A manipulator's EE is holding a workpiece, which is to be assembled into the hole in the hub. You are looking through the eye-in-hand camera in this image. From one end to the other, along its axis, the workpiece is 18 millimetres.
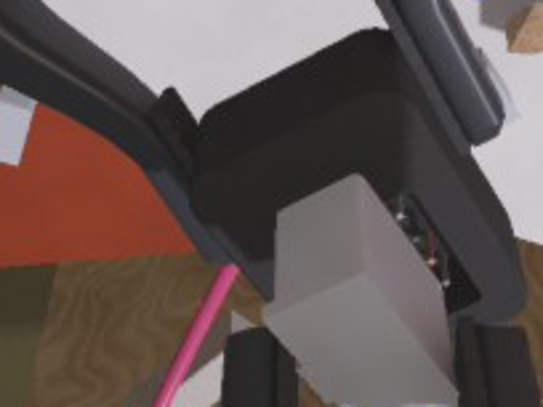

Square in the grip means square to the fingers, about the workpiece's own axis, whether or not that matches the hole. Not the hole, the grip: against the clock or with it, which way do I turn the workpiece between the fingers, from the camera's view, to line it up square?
with
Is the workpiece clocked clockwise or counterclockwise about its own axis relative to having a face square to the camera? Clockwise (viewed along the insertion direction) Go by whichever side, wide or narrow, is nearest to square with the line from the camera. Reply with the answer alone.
counterclockwise
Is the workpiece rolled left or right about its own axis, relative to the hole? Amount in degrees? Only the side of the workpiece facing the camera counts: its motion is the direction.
left, 1 degree
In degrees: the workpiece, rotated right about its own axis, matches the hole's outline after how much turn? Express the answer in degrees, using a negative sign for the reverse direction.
1
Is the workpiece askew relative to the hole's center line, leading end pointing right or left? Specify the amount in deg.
0 degrees
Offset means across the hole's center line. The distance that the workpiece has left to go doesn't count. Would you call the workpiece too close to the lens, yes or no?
Yes
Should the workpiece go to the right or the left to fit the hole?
It should go to the right.
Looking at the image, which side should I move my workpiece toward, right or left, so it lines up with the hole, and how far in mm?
Right, 5.5 mm
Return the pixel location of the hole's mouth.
[409, 265]
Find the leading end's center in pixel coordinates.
[361, 251]
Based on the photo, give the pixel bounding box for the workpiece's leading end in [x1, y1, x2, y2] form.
[272, 169, 444, 325]
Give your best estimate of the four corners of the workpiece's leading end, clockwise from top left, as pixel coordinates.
[272, 212], [359, 169], [444, 288], [364, 325]
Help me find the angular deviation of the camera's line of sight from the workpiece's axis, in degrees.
39 degrees
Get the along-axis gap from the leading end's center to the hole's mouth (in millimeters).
8.3 mm
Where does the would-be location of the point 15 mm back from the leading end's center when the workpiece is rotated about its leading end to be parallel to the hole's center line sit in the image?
[367, 343]
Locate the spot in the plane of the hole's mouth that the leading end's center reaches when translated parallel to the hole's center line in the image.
[359, 208]
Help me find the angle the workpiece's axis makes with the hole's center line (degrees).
0 degrees
